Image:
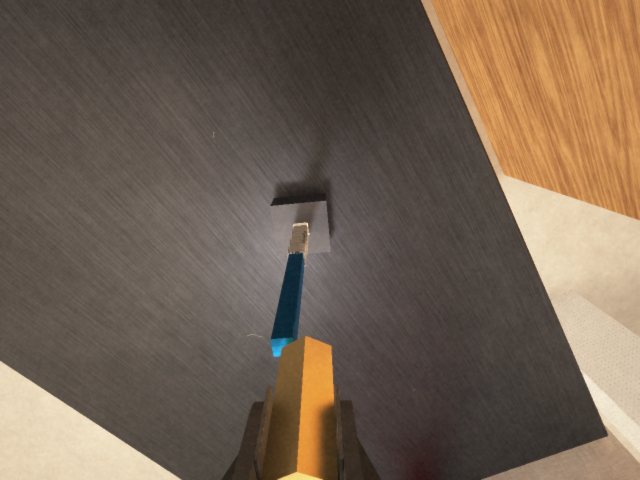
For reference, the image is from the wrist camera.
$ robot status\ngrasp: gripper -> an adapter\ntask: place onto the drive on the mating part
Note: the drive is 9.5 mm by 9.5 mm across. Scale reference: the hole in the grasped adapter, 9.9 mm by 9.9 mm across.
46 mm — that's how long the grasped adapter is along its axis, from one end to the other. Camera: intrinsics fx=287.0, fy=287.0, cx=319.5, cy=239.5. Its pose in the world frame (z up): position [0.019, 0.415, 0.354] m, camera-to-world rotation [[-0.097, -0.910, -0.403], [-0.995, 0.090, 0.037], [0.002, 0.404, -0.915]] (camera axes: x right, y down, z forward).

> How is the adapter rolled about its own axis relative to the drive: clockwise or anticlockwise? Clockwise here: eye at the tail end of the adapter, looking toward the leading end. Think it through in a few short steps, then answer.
Across its leading end, its midline runs from (285, 367) to (329, 346)
Matched to the drive, that would run from (281, 358) to (333, 355)
So it's rolled about 27° anticlockwise
Final answer: Anticlockwise

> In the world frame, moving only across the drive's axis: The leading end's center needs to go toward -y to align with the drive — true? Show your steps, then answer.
Move to the right ≈ -10.2 mm, along [-0.21, -0.98, 0.00]
Move away from the viewer ≈ 1.0 mm, along [-0.98, 0.21, 0.00]
y: -10.2 × -0.98 + 1.0 × 0.21 = 10.2 mm
Final answer: No

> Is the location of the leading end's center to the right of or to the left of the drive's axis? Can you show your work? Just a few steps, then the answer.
Leading end at (307, 357), drive at (283, 347)
Gap along the axis ≈ 5.1 mm
Pushed straight on, it lands at (307, 347)
Its miss has a component of 24.5 px to the right
Scale that way ≈ 2.41 px/mm
Offset = 24.5 / 2.41 = 10.2 mm
Final answer: Right

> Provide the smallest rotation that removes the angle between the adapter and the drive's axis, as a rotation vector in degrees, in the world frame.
[0, 0, 0]

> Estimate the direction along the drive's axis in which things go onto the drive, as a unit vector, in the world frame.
[0.00, 0.00, -1.00]

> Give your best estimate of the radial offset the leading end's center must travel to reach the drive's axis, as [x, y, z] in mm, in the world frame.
[1.1, 10.2, 0.0]

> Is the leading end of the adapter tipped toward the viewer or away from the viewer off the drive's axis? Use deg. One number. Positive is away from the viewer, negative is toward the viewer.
0

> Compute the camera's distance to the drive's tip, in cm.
12.8 cm

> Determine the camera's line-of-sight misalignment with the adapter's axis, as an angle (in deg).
46°

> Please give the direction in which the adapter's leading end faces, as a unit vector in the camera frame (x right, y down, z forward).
[0.00, -0.40, 0.91]

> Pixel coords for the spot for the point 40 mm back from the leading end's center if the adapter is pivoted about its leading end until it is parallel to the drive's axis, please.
(301, 471)
